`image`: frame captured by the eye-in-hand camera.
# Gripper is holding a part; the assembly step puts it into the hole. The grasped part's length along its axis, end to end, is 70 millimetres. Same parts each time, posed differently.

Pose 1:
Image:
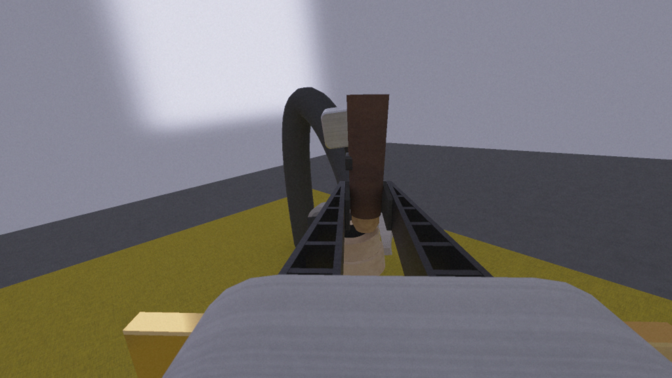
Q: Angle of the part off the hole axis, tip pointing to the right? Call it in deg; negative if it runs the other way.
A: -7

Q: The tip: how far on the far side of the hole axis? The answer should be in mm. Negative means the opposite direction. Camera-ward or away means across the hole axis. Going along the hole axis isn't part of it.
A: -3

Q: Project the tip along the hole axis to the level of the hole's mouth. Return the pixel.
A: x=365, y=231

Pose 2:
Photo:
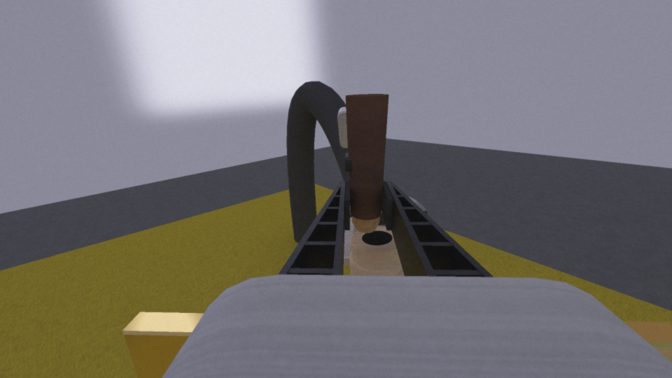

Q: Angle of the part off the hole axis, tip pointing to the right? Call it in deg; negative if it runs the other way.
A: -4

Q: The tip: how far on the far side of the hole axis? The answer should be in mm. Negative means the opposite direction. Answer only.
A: 0

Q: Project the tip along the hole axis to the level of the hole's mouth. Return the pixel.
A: x=366, y=237
